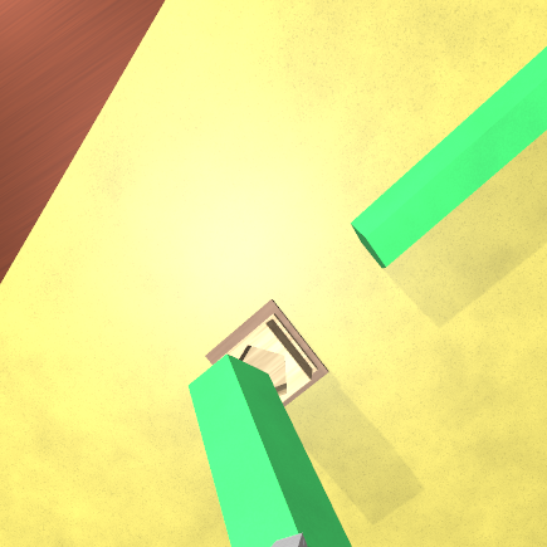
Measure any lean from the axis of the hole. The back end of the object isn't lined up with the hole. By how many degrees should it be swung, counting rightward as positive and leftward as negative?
-20.2°
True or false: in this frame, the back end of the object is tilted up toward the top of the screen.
False
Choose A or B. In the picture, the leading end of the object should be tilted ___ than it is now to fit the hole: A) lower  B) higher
A
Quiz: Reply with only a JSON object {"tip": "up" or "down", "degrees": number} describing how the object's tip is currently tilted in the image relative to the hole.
{"tip": "up", "degrees": 23.3}
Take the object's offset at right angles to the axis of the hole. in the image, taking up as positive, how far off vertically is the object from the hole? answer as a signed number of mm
+5.3 mm
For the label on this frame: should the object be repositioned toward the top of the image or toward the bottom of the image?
Bottom
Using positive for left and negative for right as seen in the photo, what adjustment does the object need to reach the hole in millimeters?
-4.0 mm
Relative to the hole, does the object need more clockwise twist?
No.
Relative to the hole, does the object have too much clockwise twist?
Yes.
